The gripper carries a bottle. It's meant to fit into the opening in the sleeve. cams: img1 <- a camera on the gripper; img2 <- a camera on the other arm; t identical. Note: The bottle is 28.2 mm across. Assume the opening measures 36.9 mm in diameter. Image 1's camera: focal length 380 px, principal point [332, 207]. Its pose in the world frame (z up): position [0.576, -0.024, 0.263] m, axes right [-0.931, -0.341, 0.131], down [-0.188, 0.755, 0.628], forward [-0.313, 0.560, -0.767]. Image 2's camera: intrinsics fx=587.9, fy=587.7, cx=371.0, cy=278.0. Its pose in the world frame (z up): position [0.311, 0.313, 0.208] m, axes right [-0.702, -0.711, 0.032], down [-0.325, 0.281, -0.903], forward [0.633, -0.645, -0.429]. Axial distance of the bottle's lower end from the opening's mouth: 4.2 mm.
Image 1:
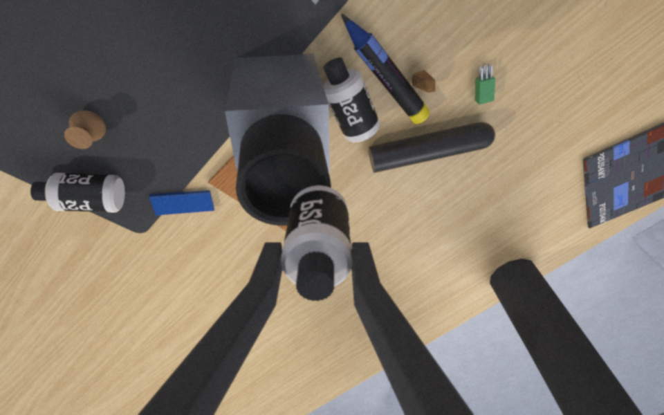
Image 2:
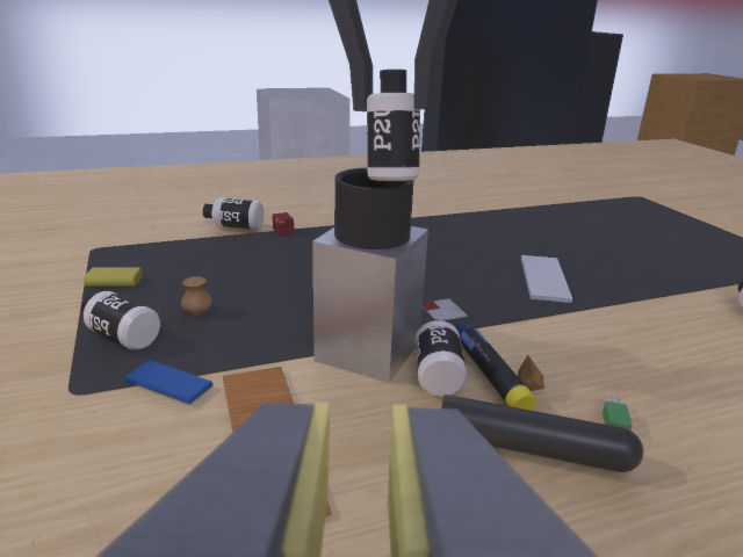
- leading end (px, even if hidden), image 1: [319, 209]
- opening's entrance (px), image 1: [284, 190]
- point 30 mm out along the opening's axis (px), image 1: [286, 233]
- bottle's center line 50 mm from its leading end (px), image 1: [315, 275]
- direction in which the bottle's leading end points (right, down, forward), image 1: [0.00, -0.49, 0.87]
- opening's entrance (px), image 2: [374, 177]
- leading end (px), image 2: [393, 179]
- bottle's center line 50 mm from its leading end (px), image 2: [393, 82]
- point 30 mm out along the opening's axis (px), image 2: [376, 124]
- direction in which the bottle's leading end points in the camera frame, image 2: [0.01, 0.97, 0.23]
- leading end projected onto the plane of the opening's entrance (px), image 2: [393, 186]
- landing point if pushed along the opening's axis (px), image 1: [318, 204]
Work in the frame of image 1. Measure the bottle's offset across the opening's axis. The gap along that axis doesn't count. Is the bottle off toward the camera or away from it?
away
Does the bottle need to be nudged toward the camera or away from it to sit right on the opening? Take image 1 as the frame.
Toward it
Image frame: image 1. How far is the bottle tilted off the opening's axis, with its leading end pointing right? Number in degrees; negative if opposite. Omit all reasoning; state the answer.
7
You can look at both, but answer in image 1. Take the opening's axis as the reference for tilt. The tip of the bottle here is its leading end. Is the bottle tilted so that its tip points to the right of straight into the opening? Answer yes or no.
yes
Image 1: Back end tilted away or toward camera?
toward
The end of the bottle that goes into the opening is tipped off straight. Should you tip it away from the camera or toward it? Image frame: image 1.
toward
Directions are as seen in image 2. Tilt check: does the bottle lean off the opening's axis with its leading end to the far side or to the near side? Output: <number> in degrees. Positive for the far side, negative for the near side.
-12
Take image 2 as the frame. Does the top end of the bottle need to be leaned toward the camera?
Yes
